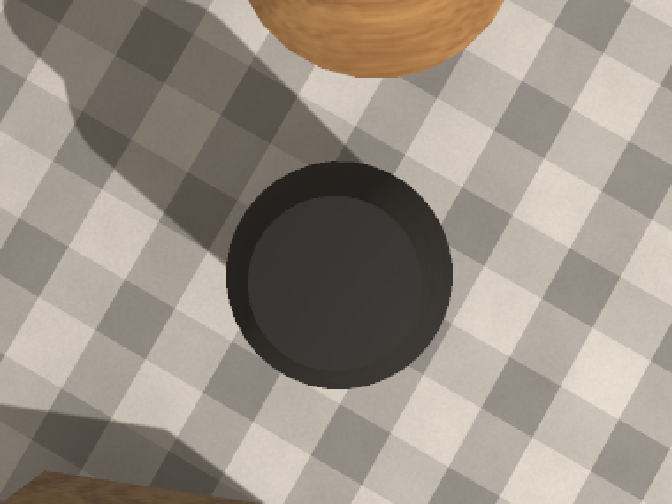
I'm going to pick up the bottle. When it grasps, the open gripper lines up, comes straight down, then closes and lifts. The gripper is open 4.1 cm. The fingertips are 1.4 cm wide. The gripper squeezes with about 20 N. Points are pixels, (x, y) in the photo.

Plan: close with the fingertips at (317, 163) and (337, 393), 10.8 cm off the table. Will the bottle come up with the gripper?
Yes
